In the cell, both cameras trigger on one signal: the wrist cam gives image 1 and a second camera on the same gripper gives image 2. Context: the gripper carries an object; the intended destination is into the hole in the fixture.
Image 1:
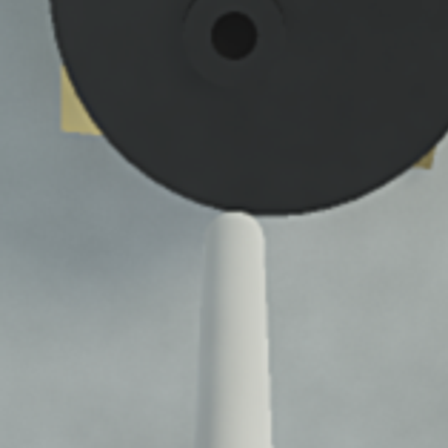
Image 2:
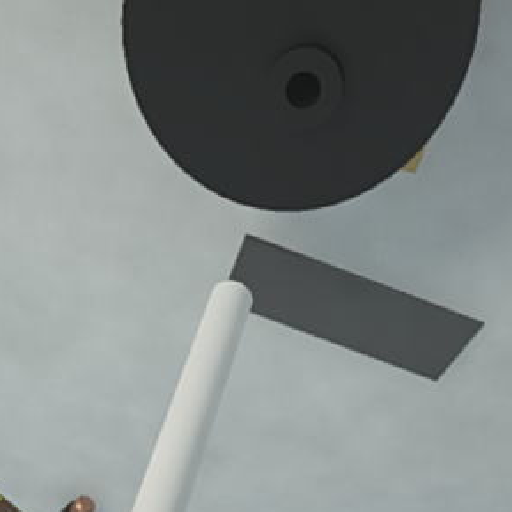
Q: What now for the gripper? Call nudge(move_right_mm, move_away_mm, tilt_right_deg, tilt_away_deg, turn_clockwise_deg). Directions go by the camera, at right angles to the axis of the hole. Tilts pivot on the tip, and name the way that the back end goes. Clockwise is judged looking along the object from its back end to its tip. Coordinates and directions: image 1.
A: nudge(0.0, 0.2, 0, 0, 0)

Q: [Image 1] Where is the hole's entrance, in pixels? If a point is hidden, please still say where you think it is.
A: (234, 36)

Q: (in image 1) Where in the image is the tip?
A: (233, 239)

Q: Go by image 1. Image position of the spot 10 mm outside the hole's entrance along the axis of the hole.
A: (234, 53)

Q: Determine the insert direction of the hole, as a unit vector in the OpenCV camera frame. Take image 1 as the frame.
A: [0.01, -0.64, 0.77]

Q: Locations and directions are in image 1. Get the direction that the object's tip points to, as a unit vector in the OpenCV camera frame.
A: [0.01, -0.64, 0.77]

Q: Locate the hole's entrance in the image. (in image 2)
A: (303, 90)

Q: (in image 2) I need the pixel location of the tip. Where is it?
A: (231, 298)

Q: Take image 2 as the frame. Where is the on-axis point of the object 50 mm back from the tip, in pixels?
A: (166, 491)

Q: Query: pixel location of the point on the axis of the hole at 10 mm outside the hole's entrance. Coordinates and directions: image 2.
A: (296, 109)

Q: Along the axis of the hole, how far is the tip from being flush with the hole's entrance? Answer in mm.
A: 86 mm

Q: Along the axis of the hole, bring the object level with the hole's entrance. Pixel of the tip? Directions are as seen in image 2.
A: (302, 90)

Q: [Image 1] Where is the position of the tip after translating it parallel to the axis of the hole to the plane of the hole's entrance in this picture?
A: (234, 35)

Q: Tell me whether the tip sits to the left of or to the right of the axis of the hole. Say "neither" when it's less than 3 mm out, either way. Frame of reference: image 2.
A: neither
